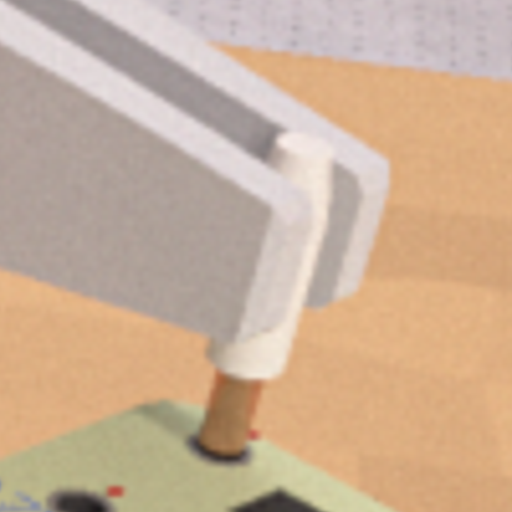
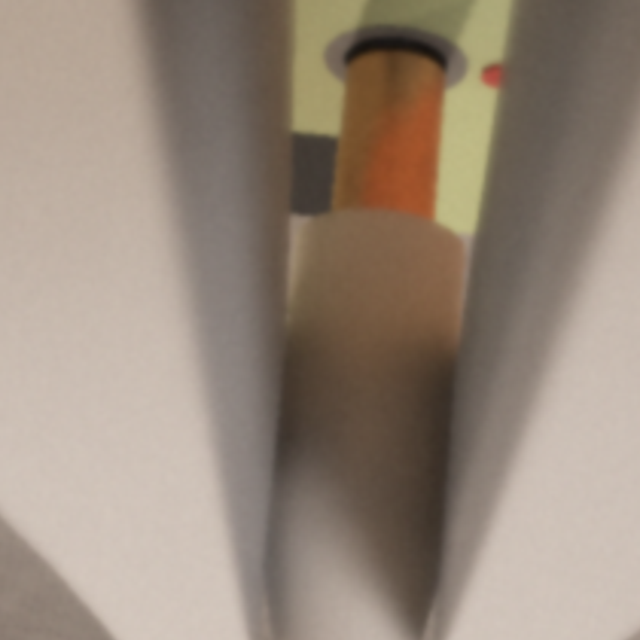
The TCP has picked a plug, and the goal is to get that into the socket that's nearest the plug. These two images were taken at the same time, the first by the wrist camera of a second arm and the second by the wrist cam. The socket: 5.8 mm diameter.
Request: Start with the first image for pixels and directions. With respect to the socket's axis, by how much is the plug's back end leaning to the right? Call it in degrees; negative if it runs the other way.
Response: 0
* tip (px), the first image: (220, 448)
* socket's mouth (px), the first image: (220, 449)
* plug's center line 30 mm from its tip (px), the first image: (290, 196)
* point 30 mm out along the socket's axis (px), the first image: (289, 198)
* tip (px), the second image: (397, 63)
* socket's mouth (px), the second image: (395, 62)
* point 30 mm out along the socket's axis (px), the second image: (347, 590)
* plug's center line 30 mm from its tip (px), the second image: (349, 593)
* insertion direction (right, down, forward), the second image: [0.10, -0.91, 0.39]
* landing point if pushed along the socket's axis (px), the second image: (397, 61)
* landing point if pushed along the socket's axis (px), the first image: (219, 449)
